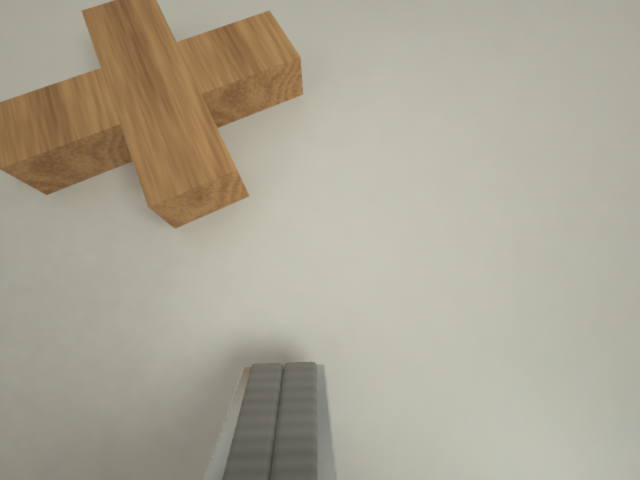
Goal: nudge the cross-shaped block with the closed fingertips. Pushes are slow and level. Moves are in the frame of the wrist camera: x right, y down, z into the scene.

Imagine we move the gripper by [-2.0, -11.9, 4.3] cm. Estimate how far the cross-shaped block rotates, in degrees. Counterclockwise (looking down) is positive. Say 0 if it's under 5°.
51

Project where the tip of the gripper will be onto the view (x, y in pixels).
[249, 50]

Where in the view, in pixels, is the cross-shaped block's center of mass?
[162, 99]

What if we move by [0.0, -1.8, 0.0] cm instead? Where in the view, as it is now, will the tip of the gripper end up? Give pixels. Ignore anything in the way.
[286, 325]

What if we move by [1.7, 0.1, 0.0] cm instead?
[350, 395]
